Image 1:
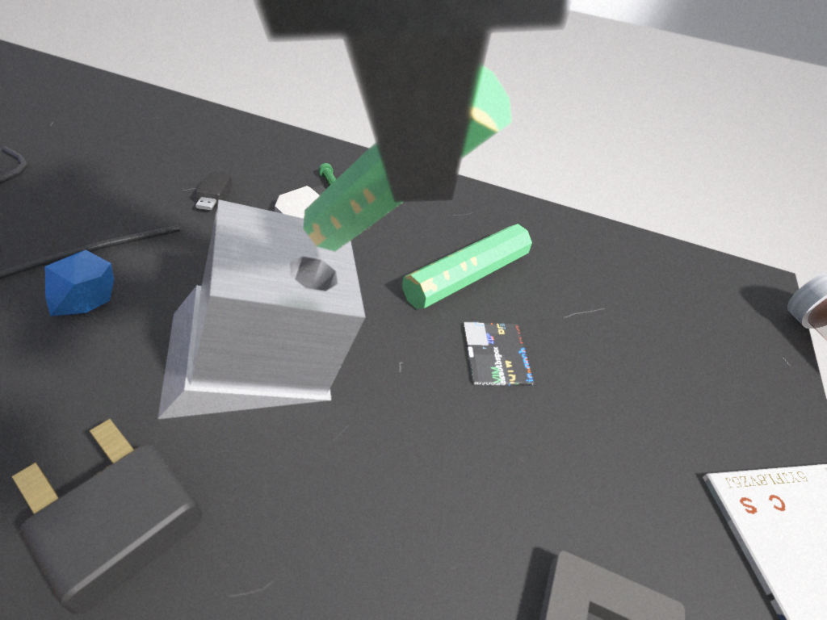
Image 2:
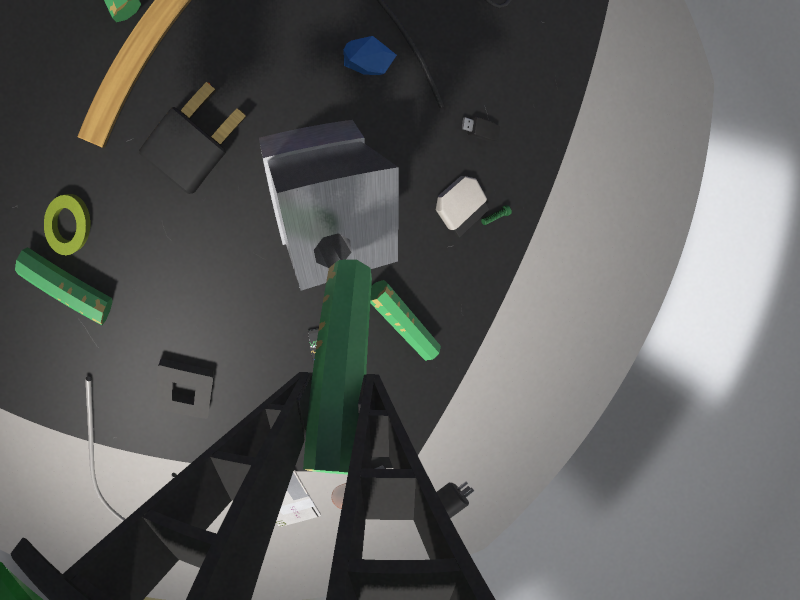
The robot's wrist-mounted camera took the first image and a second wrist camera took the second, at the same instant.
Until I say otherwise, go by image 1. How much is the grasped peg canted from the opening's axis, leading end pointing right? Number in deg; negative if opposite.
-18
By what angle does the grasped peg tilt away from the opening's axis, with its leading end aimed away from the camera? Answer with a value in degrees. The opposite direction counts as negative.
22
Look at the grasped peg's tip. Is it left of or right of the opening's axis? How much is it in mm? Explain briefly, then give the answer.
Leading end at (326, 226), opening at (314, 273)
Gap along the axis ≈ 18.2 mm
Pushed straight in, it lands at (310, 269)
Its miss has a component of 4.4 px left
Scale that way ≈ 3.09 px/mm
Offset = 4.4 / 3.09 = 1.4 mm
Final answer: Left, 1.4 mm
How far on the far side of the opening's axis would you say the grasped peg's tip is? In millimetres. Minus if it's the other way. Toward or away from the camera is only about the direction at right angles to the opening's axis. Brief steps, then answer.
Image 1: leading end at (326, 226), opening at (314, 273)
Image 2: leading end at (350, 273), opening at (333, 251)
Let g be the gap along the axis, d the offset away from image 1's camera, and s the offset to the right in image 1
s ≈ -1.4 mm
In image 1 it looks 15.0 mm out along the axis: 0.78 g + 0.63 d = 15.0
In image 2 it looks 1.8 mm across the axis (right is positive): 0.84 d - 0.54 s = 1.8
Solving: g = 18.2 mm, d = 1.2 mm
Final answer: 1.2
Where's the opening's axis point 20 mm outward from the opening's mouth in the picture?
(331, 225)
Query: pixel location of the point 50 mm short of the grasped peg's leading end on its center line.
(427, 142)
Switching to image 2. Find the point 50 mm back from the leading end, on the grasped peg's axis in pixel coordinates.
(337, 407)
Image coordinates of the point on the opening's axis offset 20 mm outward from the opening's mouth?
(348, 279)
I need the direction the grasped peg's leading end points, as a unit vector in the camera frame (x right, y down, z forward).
[0.00, -0.83, 0.56]
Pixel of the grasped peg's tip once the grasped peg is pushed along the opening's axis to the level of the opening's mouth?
(336, 248)
